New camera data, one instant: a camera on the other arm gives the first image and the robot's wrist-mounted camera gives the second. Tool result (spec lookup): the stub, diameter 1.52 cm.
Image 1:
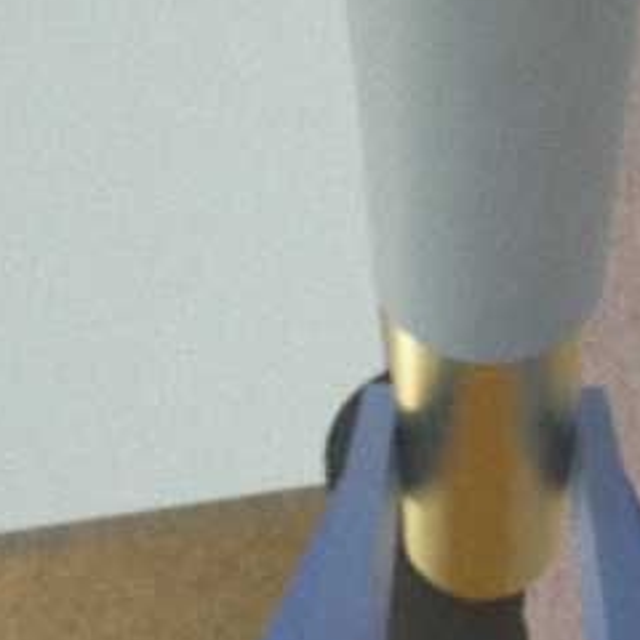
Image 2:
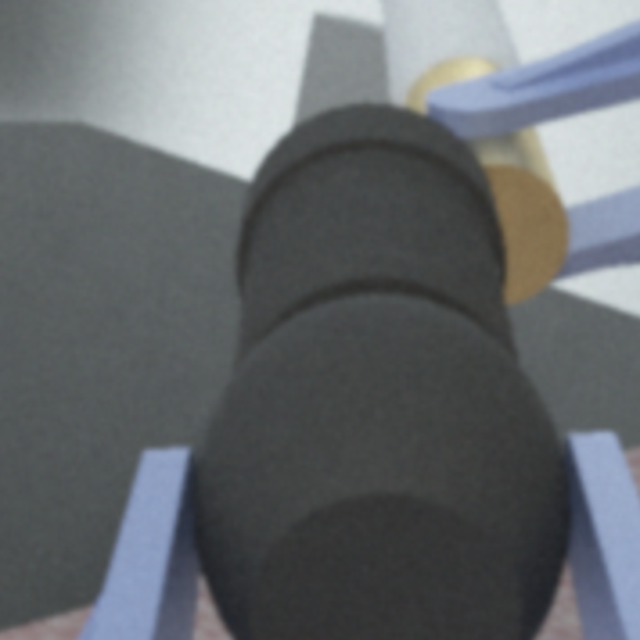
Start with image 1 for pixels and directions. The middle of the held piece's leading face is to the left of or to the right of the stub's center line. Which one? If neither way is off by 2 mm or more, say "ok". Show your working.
Leading end at [437, 452], stub at [483, 524]
Gap along the axis ≈ 7.3 mm
Pushed straight on, it lands at [436, 416]
Its miss has a component of 46.0 px to the left
Scale that way ≈ 10.18 px/mm
Offset = 46.0 / 10.18 = 4.5 mm
=> Left
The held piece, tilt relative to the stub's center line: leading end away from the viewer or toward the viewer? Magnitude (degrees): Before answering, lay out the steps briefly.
Leading end at [437, 452]
30 mm back along its center line: [438, 575]
If it were straight, that would be at [441, 576]
The difference has a component of 1.4 px away from the viewer
At about 7.6 px/mm, that's 1.4 / 7.6 = 0.2 mm
Its tail end leans asin(0.2 / 30) = 0° that way
=> 0°
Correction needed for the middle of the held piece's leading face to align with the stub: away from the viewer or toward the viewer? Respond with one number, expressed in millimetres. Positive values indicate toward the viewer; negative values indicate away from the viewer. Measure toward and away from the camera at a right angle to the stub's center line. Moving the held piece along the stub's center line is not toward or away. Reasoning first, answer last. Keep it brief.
Image 1: leading end at [437, 452], stub at [483, 524]
Image 2: leading end at [369, 224], stub at [493, 236]
Let g be the gap along the axis, d the offset away from image 1's camera, and s the offset to the right in image 1
s ≈ -4.5 mm
In image 1 it looks -7.3 mm out along the axis: 0.46 g - 0.89 d - 0.03 s = -7.3
In image 2 it looks -11.0 mm across the axis (right is positive): -0.98 d - 0.2 s = -11.0
Solving: g = 7.3 mm, d = 12.1 mm
=> 12.1
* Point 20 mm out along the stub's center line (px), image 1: [481, 611]
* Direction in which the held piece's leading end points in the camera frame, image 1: [0.02, -0.61, -0.79]
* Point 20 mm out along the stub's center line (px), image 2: [511, 314]
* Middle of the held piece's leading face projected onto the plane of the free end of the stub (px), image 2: [368, 198]
